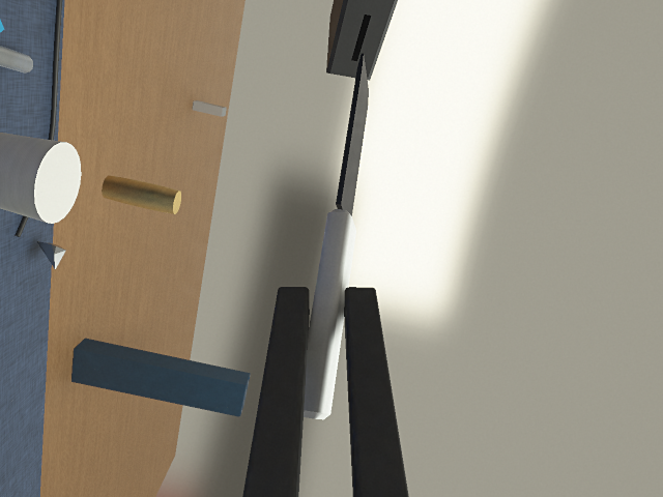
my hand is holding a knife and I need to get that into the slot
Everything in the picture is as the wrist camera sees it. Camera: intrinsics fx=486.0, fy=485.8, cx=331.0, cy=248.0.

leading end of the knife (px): (365, 73)
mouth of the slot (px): (360, 39)
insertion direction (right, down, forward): [0.05, -0.90, 0.43]
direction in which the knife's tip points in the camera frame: [0.15, -0.94, 0.32]
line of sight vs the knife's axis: 51 deg
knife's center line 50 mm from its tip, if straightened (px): (363, 176)
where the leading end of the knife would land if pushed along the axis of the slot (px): (366, 30)
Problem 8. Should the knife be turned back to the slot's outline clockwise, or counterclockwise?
clockwise
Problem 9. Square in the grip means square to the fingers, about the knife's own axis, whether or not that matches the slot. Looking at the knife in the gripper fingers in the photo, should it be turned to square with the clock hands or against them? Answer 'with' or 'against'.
with
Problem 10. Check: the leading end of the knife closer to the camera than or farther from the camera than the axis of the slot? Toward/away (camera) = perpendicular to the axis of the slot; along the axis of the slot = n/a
closer
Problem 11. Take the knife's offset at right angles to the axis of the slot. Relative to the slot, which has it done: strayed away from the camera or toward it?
toward
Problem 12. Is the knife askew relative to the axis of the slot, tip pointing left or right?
right
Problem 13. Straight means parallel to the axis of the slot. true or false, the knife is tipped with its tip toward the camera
true
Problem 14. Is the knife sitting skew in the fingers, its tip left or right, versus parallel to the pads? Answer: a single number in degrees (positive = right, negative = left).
8
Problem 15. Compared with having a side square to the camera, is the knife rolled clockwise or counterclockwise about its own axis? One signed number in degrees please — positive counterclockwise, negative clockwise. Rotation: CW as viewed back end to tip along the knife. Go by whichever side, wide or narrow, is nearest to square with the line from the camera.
11
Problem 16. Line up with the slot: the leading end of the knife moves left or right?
left
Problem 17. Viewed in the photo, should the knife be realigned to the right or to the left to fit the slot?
Left
